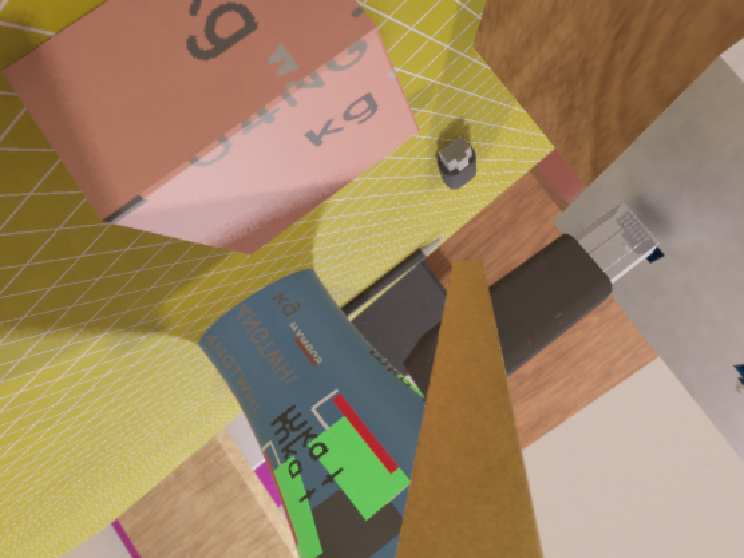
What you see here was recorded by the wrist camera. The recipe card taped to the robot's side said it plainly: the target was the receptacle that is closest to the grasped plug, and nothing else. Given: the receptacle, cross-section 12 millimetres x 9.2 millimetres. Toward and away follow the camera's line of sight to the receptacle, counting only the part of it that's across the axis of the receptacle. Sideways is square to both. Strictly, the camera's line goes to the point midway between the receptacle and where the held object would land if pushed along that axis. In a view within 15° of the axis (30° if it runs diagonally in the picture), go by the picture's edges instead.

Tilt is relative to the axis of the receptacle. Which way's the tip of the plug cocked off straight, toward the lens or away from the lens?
Toward

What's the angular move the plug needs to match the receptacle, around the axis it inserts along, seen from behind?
11 degrees clockwise

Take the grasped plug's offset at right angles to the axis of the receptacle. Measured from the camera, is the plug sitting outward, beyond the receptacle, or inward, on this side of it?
Inward

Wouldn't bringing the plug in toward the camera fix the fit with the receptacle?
No

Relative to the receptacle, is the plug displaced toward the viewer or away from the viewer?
Toward the viewer

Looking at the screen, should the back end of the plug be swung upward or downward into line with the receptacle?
downward

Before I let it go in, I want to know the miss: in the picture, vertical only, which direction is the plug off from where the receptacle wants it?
Up

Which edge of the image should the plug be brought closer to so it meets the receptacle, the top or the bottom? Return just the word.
bottom

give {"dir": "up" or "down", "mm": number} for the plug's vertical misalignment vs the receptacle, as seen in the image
{"dir": "up", "mm": 2.1}
